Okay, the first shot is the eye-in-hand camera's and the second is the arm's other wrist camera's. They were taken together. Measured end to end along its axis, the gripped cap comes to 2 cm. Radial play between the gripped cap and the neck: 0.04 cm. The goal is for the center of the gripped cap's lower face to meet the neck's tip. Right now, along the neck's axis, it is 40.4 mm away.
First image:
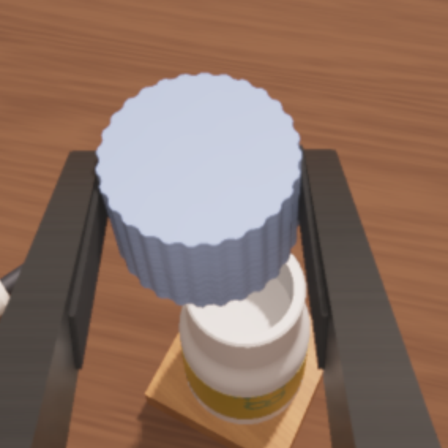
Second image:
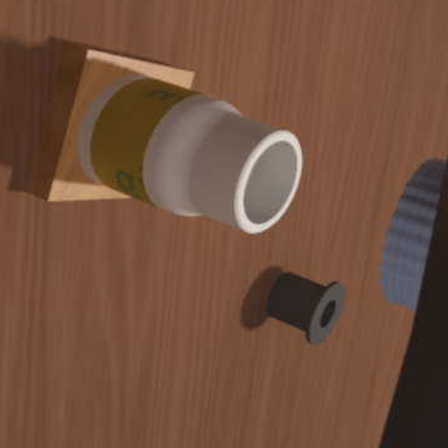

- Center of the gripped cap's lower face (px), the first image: [206, 220]
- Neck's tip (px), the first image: [244, 286]
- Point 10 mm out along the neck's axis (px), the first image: [244, 264]
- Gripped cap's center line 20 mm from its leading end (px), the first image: [198, 154]
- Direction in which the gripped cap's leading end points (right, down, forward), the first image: [0.07, 0.64, 0.76]
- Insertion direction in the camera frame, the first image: [0.04, 0.63, 0.78]
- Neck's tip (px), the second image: [271, 182]
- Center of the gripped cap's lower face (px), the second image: [414, 229]
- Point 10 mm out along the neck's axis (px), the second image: [307, 195]
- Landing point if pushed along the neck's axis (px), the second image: [253, 171]
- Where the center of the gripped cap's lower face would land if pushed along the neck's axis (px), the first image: [213, 317]

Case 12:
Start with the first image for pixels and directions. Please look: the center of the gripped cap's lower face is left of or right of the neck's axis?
Left

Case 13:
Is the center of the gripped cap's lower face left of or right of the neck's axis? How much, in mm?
Left, 6.6 mm

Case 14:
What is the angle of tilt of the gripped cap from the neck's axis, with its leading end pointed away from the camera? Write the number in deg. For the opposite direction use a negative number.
-1

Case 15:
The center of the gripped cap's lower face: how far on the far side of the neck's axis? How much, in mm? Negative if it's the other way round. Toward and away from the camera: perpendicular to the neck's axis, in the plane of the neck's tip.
-6.5

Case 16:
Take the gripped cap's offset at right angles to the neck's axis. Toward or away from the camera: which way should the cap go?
Away from the camera

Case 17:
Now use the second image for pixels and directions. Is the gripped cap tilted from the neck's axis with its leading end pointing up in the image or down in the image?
Down
